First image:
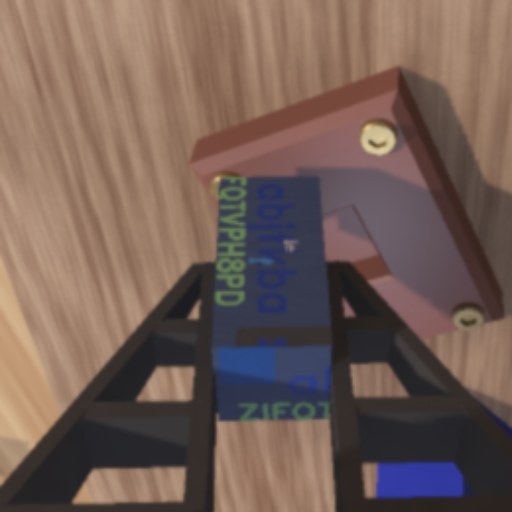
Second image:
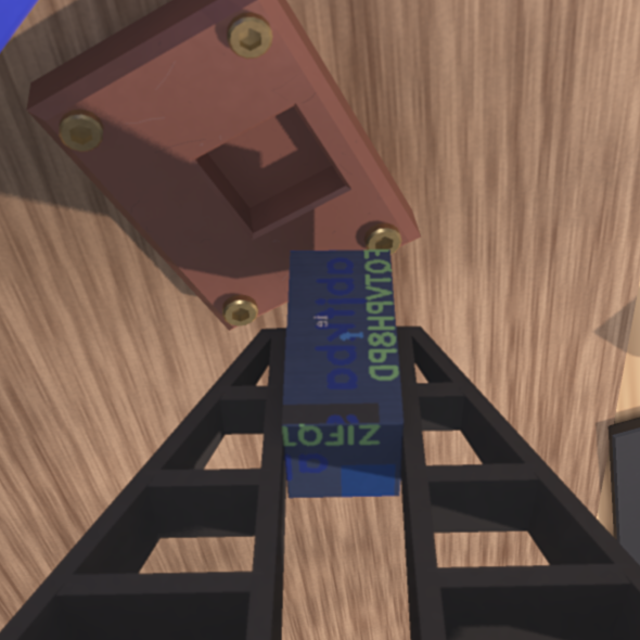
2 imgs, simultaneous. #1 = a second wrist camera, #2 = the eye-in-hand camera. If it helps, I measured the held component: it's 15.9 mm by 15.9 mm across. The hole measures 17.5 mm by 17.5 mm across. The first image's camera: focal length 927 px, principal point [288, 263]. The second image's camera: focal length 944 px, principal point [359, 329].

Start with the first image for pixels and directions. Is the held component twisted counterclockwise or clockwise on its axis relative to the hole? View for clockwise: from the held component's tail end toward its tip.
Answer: clockwise
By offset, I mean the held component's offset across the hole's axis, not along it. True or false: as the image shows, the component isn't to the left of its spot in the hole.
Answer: False
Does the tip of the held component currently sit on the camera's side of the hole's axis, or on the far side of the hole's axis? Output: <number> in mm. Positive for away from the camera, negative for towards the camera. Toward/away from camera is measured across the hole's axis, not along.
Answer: -15.6
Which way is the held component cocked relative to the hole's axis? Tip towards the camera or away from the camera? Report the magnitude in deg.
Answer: towards, 1 degree
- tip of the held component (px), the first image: [270, 213]
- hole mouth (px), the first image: [327, 256]
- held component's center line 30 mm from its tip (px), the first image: [272, 350]
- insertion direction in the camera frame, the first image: [0.12, -0.66, 0.74]
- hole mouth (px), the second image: [272, 175]
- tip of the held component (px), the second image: [340, 287]
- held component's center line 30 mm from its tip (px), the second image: [342, 426]
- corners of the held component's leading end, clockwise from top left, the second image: [290, 250], [390, 248], [387, 321], [294, 323]
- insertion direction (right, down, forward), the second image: [-0.16, -0.70, 0.70]
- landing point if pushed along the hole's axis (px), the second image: [332, 250]
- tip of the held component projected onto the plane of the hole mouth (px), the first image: [277, 180]
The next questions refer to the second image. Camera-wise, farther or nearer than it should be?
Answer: Farther
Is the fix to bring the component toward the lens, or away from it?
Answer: Toward the lens, 17.7 mm.
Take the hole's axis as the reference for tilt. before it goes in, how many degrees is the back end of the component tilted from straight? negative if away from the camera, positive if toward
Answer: +3°
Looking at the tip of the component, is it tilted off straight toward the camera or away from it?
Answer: Away
